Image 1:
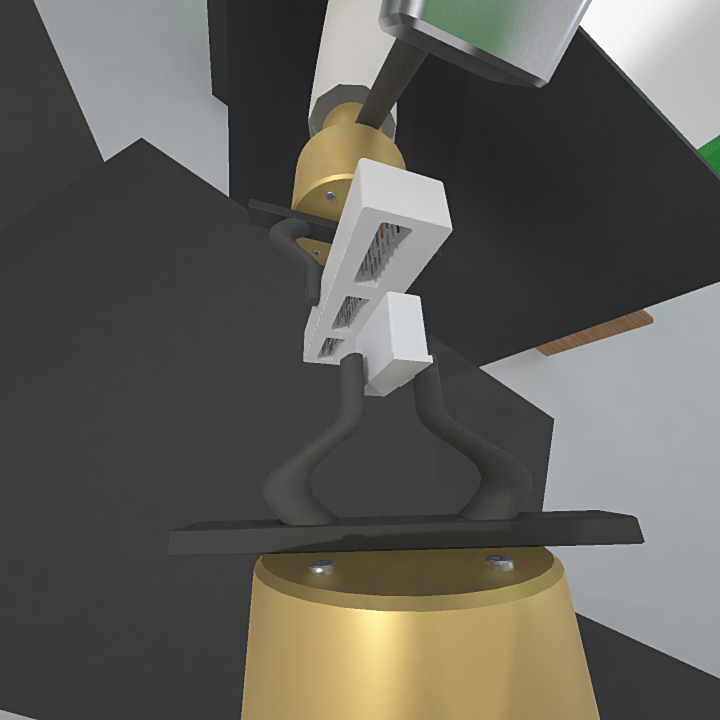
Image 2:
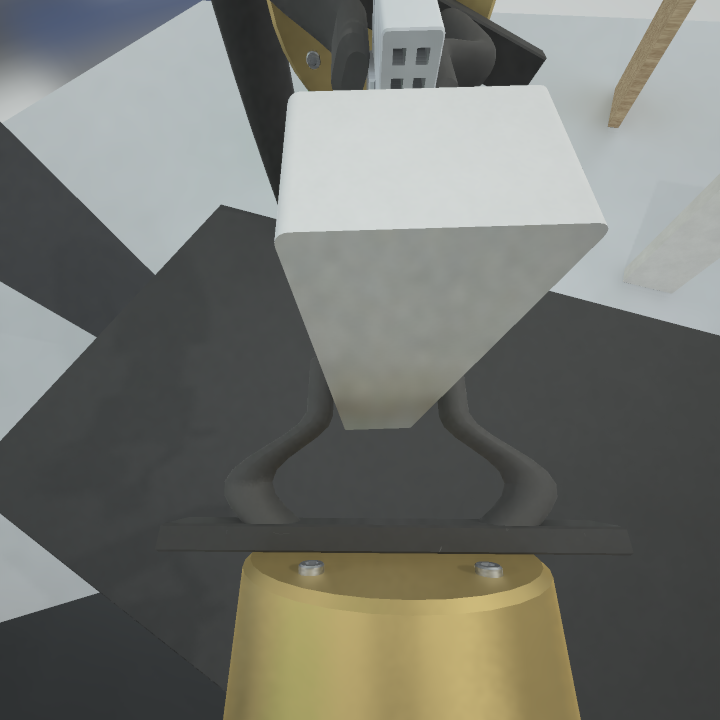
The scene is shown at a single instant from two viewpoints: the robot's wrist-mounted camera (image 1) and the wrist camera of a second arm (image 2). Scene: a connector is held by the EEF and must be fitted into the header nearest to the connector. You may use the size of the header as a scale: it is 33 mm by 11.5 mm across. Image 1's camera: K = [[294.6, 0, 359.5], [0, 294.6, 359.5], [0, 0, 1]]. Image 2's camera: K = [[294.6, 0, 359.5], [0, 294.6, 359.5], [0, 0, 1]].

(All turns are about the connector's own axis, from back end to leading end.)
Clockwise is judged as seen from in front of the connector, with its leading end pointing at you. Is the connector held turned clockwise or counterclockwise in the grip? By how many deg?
counterclockwise, 20 degrees
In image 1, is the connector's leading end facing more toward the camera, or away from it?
away
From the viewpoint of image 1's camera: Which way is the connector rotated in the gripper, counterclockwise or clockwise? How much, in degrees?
clockwise, 20 degrees
